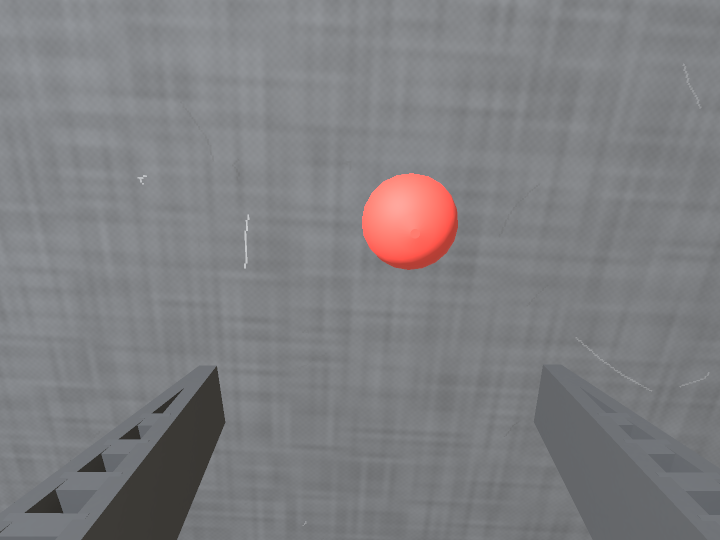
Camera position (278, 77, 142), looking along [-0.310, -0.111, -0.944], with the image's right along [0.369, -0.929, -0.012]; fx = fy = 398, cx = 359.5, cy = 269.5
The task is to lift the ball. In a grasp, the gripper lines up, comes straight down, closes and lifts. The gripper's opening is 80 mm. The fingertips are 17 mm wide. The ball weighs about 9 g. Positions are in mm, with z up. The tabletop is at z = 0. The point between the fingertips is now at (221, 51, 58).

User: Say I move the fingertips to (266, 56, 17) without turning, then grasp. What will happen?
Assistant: It's held firmly, and lifts cleanly.
